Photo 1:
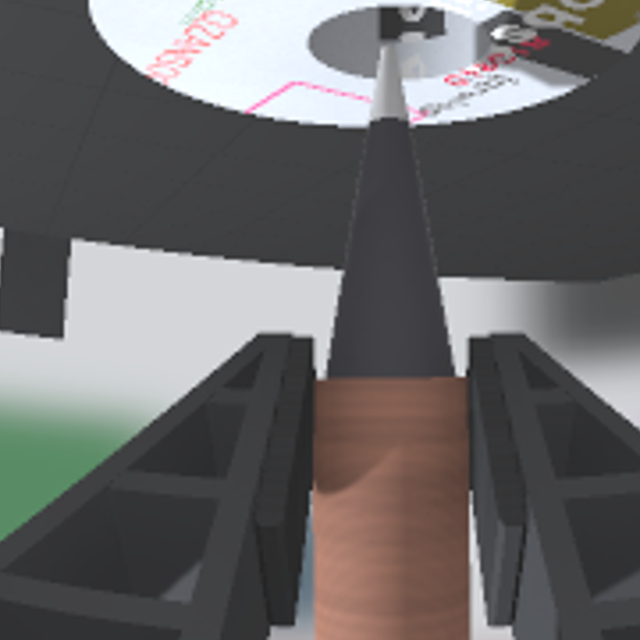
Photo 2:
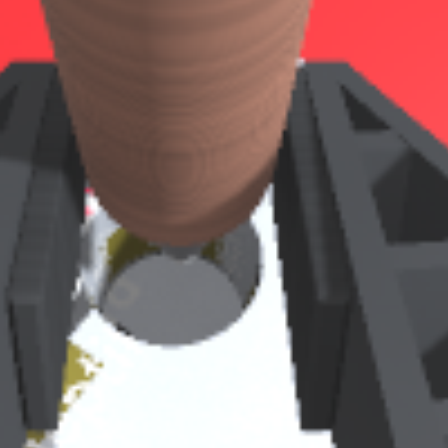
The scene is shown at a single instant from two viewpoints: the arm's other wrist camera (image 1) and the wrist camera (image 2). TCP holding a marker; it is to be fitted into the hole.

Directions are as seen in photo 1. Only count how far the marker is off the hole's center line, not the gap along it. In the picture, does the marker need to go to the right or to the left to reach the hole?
It needs to go to the right.

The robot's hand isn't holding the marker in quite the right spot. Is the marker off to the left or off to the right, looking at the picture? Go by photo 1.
It's off to the left.
